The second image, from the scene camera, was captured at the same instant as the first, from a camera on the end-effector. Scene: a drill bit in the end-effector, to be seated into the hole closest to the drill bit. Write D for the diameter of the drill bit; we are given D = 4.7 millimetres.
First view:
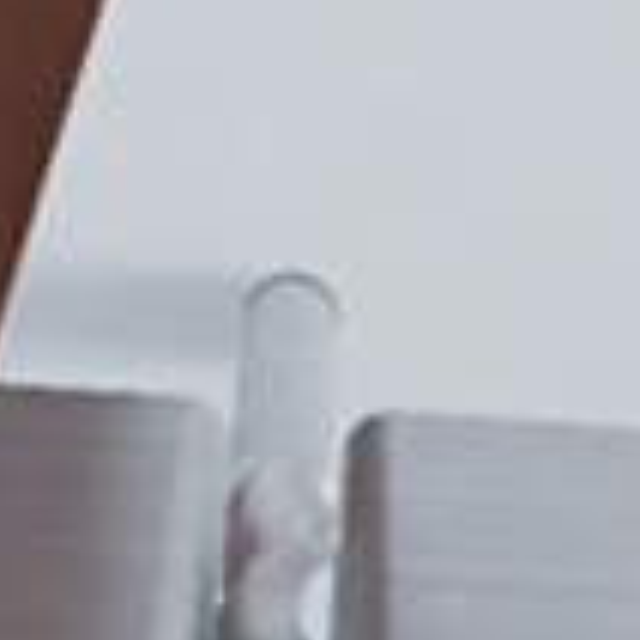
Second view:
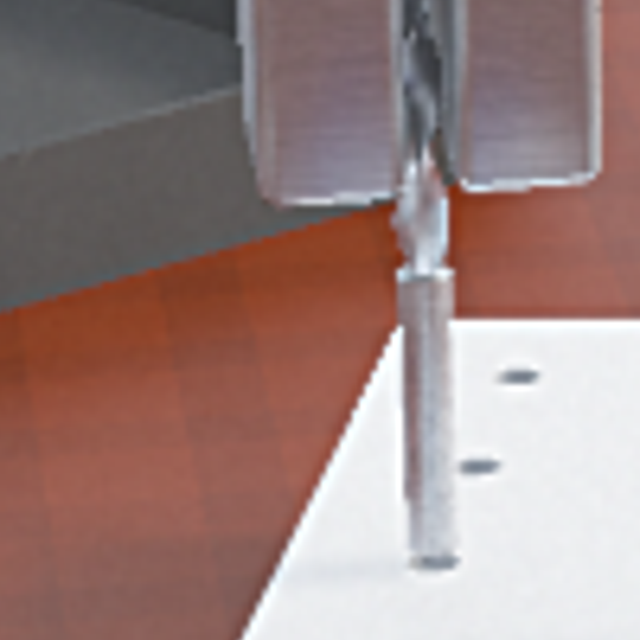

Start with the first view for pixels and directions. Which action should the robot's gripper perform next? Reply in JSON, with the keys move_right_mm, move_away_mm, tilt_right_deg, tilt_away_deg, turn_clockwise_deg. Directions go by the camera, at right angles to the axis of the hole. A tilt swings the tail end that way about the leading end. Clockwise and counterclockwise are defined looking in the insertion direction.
{"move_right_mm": 0.0, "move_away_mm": 0.1, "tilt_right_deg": 0, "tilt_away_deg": 0, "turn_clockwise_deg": 0}
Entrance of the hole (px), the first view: (290, 320)
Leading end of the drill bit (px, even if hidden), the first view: (291, 325)
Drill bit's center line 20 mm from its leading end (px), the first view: (282, 461)
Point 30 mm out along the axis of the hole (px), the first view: (275, 541)
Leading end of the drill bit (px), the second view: (433, 551)
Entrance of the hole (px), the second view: (433, 563)
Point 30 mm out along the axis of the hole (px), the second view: (421, 231)
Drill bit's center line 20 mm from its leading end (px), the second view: (425, 331)
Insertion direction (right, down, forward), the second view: [0.07, 0.88, 0.48]
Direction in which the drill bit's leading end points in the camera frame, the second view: [0.07, 0.88, 0.47]
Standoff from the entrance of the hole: 1.0 mm
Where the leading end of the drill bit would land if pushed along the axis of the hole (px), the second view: (433, 562)
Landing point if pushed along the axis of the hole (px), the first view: (291, 319)
